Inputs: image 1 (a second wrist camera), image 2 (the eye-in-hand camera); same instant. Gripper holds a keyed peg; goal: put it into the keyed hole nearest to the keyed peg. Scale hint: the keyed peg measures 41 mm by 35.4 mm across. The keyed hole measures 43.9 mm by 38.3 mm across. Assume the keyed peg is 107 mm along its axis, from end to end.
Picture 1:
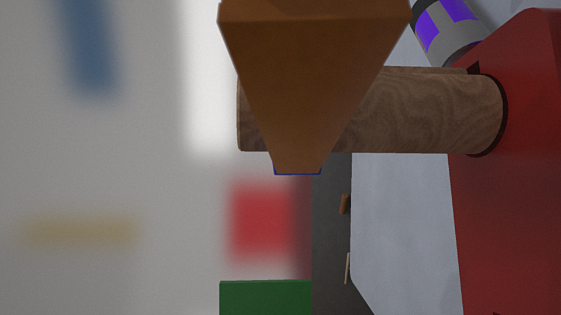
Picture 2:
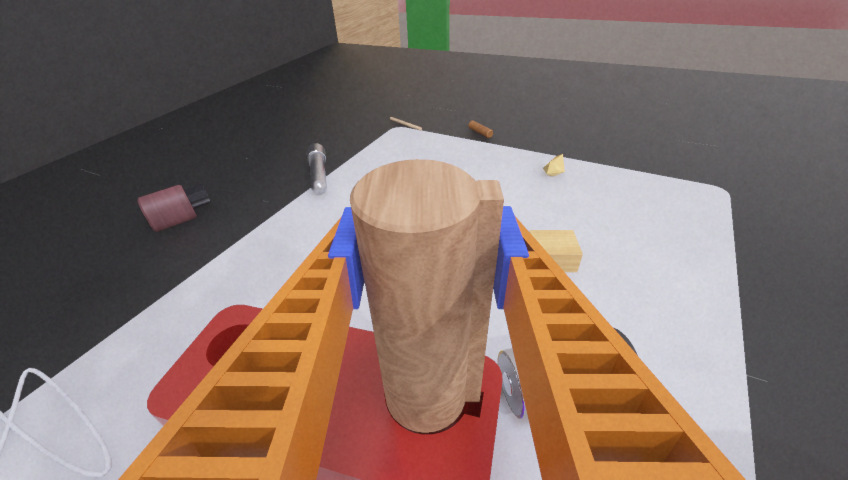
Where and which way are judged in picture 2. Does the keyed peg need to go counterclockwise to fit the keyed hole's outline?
No

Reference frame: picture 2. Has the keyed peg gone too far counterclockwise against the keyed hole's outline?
Yes

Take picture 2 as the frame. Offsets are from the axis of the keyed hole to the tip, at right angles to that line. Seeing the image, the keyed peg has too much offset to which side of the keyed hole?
The left

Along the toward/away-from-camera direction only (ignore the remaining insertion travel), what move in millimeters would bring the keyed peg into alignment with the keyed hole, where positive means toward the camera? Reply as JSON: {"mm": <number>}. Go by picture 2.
{"mm": -1.7}
